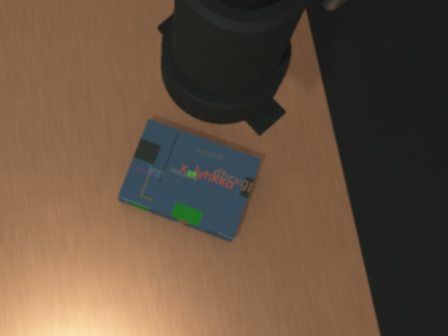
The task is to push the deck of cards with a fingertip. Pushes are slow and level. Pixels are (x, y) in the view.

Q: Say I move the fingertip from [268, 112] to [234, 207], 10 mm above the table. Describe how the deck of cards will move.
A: It slides, and turns clockwise by about 35° (seen from above).

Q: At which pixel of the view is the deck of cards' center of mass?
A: [189, 180]

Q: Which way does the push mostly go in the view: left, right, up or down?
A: down
